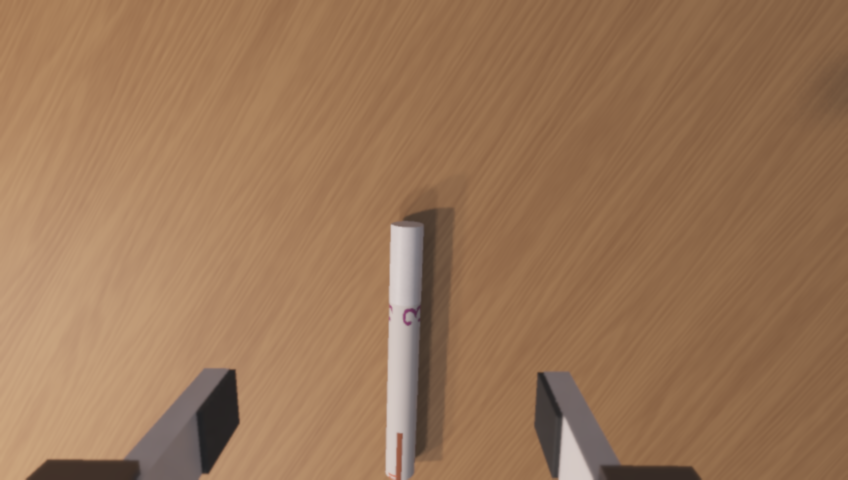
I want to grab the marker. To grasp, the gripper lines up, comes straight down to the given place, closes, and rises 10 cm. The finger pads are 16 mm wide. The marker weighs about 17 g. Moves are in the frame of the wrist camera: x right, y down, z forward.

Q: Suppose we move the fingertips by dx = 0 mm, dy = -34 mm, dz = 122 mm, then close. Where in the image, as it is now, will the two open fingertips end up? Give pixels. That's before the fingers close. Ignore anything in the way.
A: [323, 254] and [482, 255]

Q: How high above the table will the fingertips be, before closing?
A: 15 mm

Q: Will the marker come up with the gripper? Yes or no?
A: No
